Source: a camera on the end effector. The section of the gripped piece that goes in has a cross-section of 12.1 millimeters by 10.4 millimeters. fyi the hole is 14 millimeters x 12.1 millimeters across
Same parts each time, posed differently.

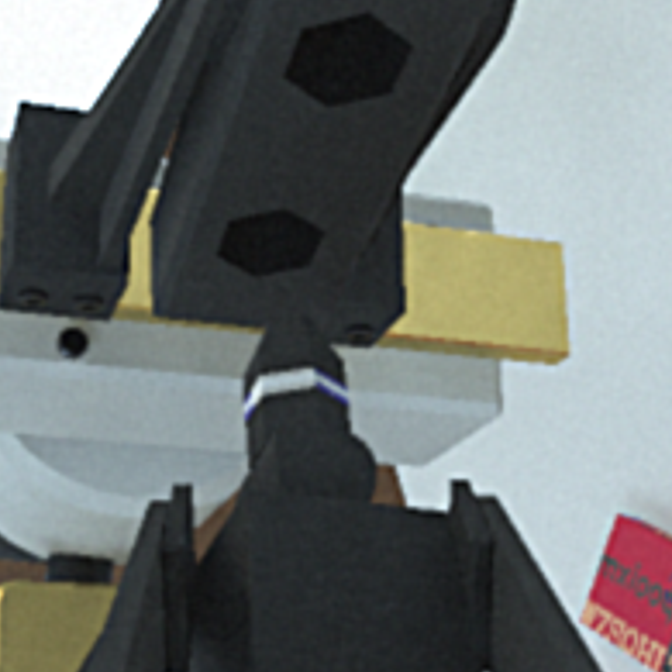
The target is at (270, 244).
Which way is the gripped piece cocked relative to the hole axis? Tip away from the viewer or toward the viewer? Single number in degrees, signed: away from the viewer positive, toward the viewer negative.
0.0
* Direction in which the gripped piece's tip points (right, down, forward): [-0.06, -0.86, 0.51]

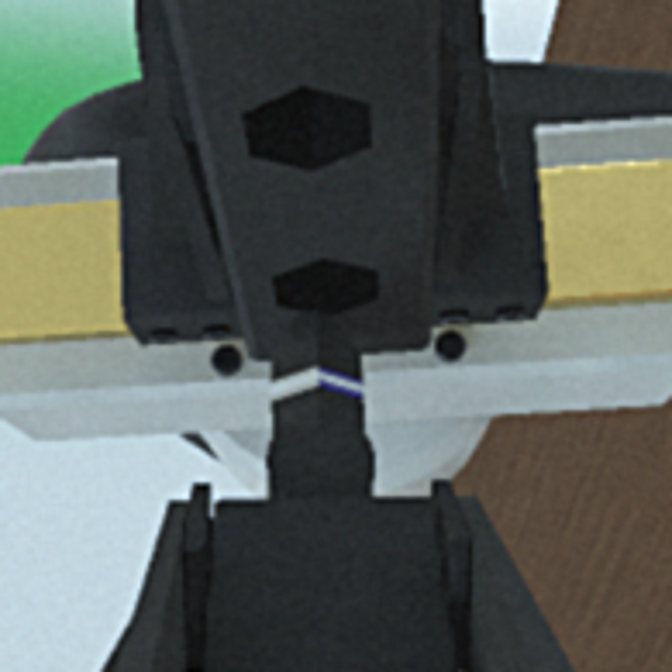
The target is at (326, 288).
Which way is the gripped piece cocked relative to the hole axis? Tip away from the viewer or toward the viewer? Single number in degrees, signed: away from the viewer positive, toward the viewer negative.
7.8
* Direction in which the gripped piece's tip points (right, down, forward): [0.00, -0.85, 0.53]

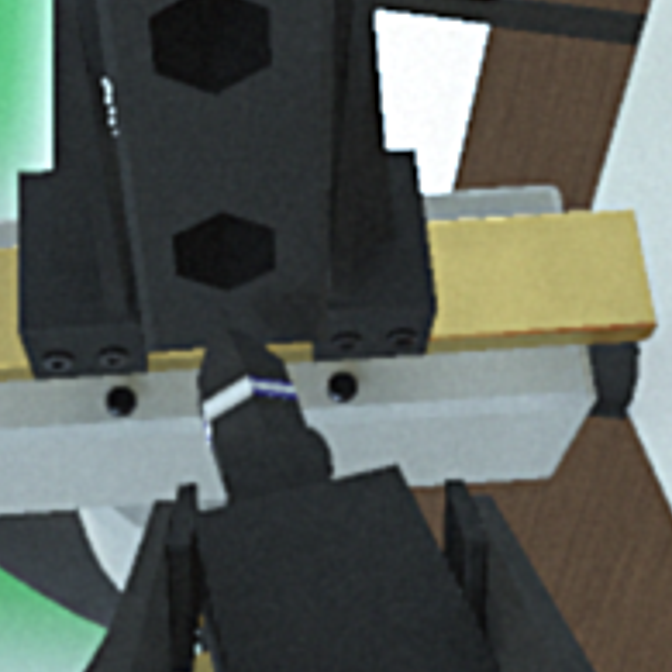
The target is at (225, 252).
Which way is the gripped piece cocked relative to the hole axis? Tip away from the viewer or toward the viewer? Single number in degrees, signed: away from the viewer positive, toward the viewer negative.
0.4
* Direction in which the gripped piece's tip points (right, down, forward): [-0.26, -0.77, 0.58]

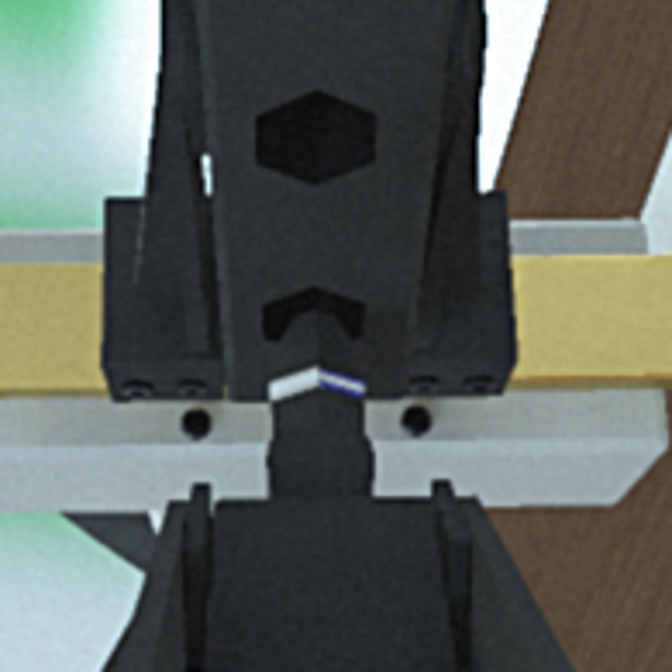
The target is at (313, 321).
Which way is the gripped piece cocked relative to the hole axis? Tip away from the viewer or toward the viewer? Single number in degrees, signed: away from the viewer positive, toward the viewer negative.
0.0
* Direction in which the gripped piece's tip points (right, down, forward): [0.00, -0.85, 0.53]

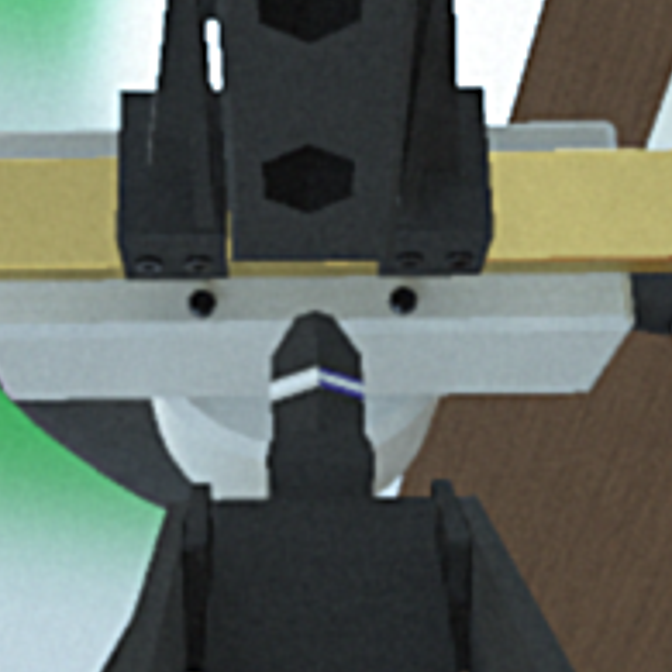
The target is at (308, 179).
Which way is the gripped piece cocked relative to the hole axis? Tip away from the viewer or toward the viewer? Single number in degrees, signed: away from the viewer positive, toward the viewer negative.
0.0
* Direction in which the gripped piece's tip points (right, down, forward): [0.00, -0.85, 0.53]

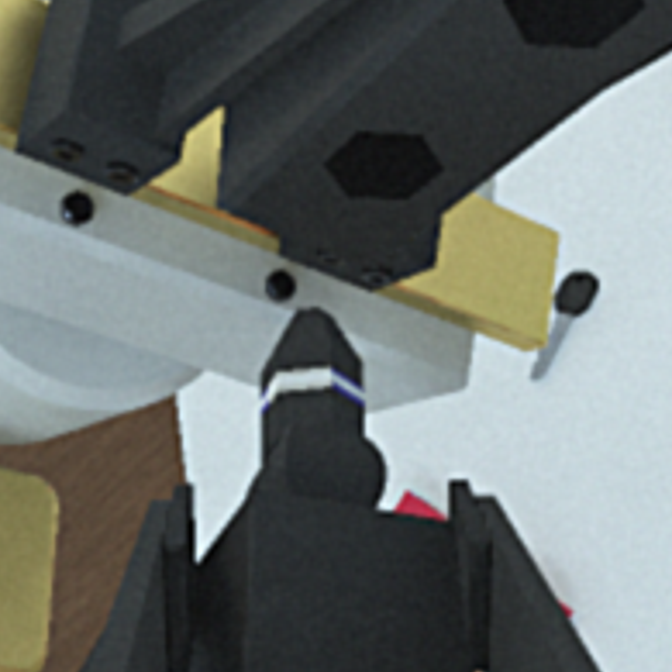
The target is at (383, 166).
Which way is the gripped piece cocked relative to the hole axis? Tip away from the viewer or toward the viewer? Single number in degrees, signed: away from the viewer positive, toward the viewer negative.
2.4
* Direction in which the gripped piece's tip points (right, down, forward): [0.01, -0.87, 0.50]

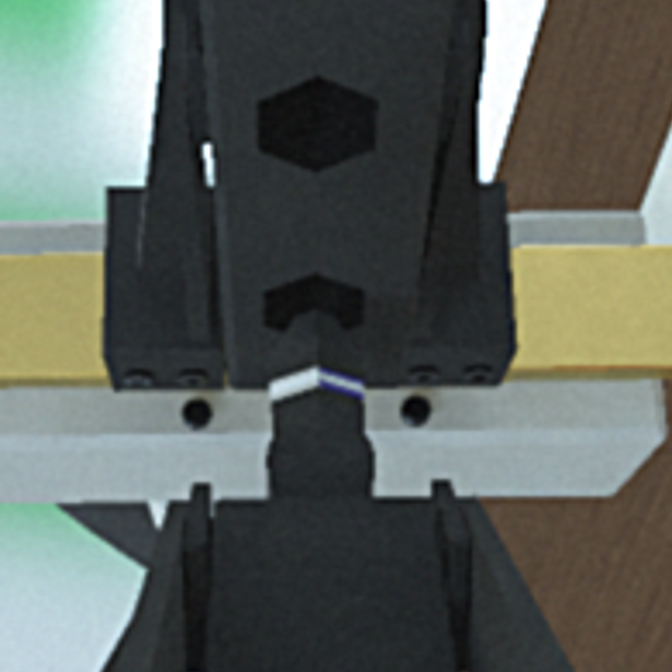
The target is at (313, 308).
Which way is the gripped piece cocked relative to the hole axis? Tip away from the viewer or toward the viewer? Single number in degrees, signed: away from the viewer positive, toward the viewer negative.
0.0
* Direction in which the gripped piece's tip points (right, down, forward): [0.00, -0.85, 0.53]

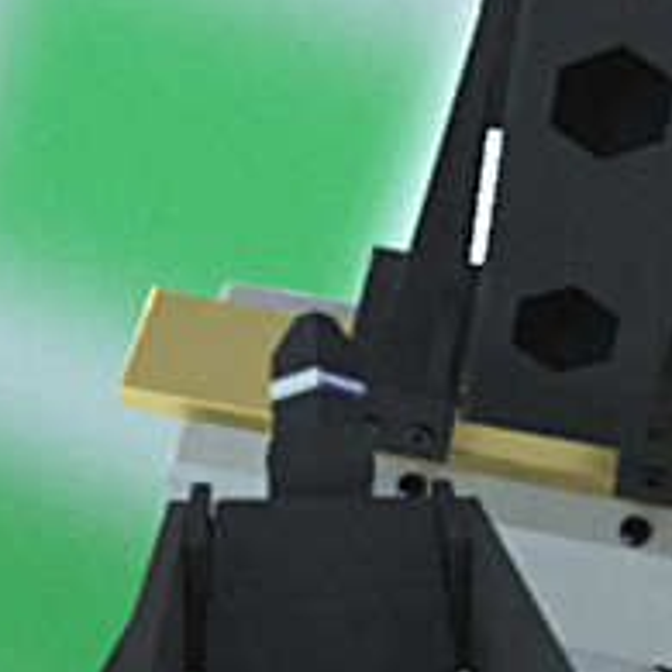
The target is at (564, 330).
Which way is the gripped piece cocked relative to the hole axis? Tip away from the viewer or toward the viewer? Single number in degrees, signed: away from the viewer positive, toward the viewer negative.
-13.2
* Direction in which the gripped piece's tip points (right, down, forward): [0.00, -0.85, 0.53]
